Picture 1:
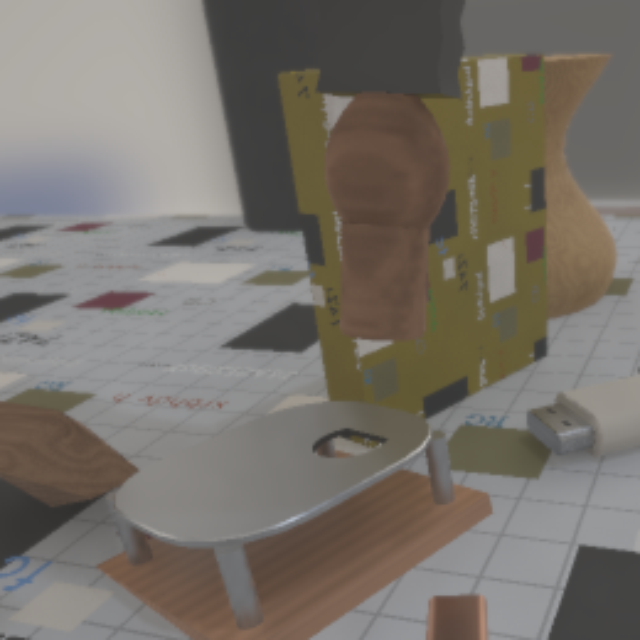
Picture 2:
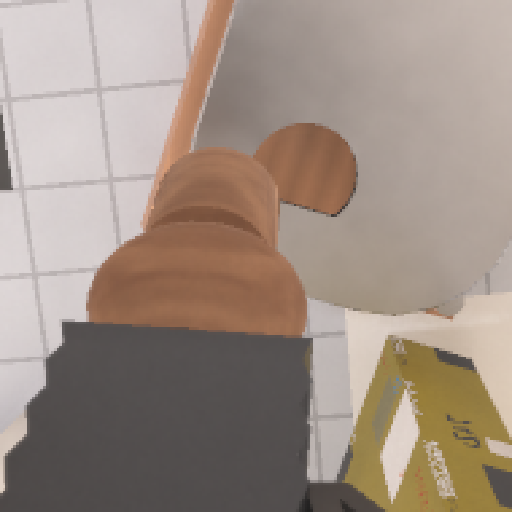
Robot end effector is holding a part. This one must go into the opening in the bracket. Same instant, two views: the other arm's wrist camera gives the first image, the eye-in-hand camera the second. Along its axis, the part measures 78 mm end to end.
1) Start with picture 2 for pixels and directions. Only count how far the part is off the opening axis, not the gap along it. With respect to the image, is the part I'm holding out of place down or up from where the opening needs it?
up
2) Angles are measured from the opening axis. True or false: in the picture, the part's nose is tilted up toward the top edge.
True
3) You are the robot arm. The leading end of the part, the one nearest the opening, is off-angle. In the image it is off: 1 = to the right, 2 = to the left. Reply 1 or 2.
1
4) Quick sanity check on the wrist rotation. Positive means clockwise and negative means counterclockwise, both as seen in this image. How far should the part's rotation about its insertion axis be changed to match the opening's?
15°
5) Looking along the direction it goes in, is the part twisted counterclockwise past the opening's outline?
Yes.
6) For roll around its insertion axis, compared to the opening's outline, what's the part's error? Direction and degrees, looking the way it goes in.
Counterclockwise 15°
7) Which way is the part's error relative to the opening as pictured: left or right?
Left
